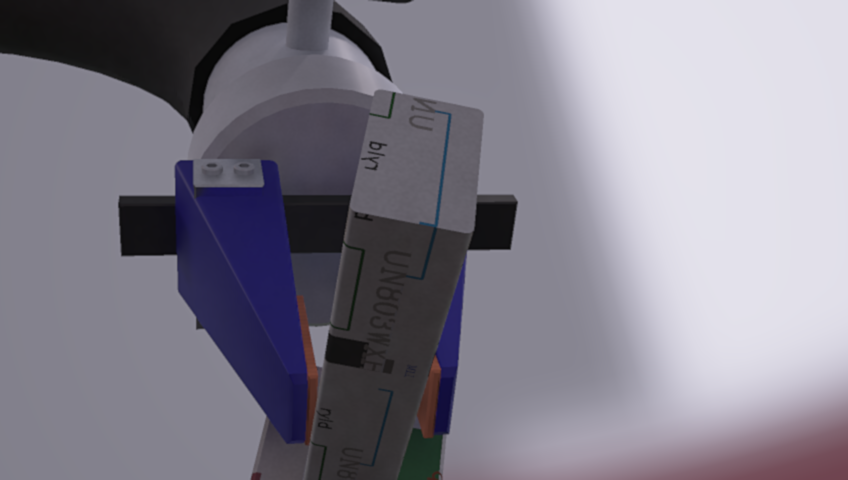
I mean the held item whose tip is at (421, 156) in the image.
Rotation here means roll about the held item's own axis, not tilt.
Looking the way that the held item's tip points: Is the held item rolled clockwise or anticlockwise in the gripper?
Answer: Anticlockwise

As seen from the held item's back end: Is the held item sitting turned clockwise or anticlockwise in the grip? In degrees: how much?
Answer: 15° anticlockwise
